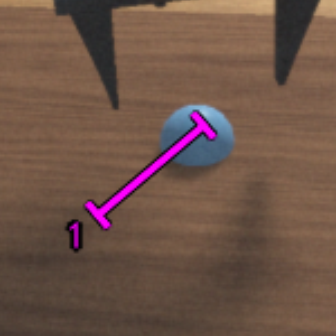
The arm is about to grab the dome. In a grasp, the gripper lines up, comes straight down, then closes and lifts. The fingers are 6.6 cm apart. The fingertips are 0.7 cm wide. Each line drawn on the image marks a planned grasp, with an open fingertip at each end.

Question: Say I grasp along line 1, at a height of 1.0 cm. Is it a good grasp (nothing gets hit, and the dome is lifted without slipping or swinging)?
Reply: No
